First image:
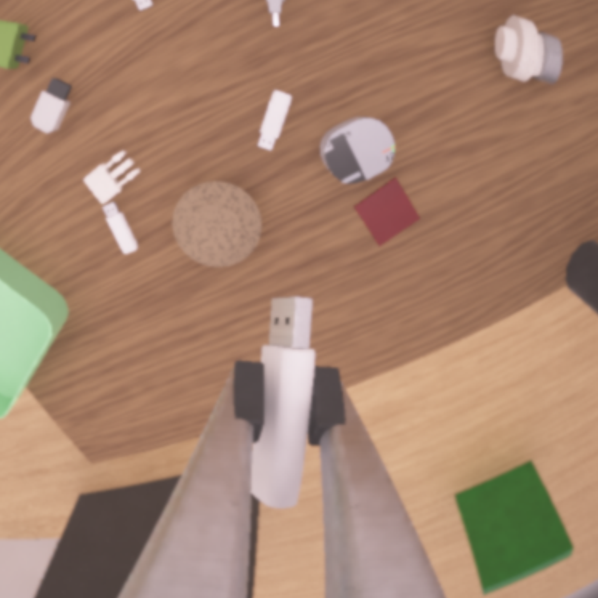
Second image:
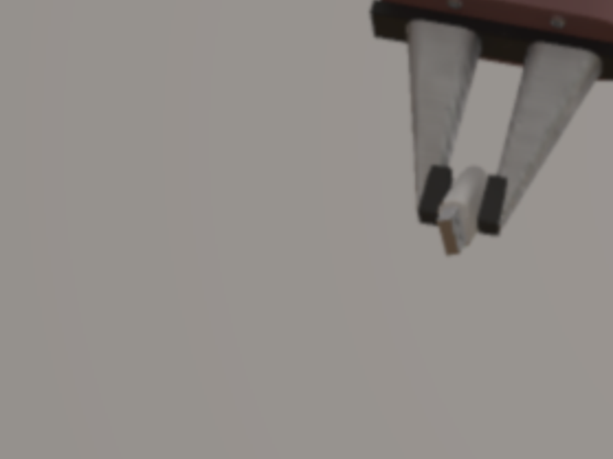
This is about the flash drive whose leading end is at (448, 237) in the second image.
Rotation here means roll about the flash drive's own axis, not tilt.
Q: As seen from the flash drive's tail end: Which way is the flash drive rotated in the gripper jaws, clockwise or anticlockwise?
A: Clockwise

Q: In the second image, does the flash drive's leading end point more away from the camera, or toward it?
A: Toward

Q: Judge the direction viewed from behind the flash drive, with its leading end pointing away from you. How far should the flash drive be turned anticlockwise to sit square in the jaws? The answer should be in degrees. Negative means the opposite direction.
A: 21
